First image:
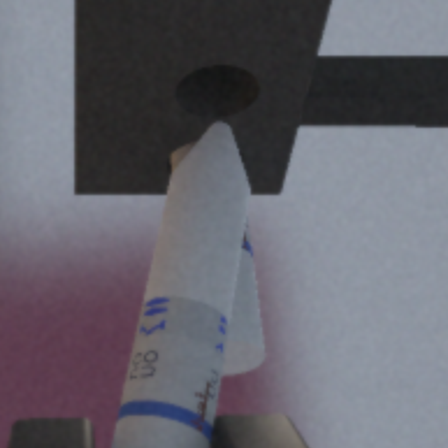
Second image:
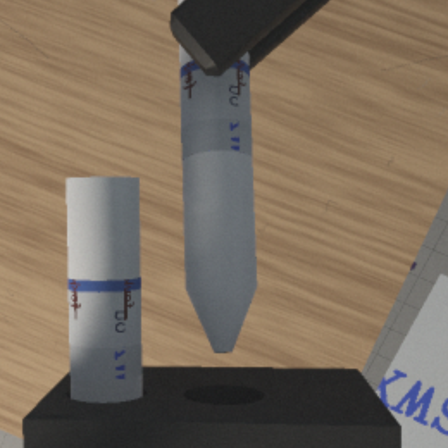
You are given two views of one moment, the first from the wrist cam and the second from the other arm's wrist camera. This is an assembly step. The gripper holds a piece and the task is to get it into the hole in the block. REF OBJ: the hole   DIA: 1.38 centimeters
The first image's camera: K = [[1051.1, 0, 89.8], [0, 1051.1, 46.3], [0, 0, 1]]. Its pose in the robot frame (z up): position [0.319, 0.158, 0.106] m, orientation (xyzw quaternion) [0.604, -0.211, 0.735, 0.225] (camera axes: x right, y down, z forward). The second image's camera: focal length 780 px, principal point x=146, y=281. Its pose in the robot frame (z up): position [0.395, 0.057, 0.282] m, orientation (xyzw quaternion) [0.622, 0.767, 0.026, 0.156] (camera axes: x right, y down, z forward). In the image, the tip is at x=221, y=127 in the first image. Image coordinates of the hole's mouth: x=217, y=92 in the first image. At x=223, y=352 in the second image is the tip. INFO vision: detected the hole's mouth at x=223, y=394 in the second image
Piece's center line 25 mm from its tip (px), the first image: x=194, y=265
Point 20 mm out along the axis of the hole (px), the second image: x=223, y=277
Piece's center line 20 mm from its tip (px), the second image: x=219, y=236
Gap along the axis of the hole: 7.2 mm
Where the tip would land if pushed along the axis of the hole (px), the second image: x=223, y=394
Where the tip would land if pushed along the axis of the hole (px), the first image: x=217, y=92
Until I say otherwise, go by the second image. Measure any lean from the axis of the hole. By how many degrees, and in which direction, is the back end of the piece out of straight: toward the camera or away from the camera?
14°, away from the camera
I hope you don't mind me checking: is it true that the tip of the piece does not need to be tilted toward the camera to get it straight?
Yes
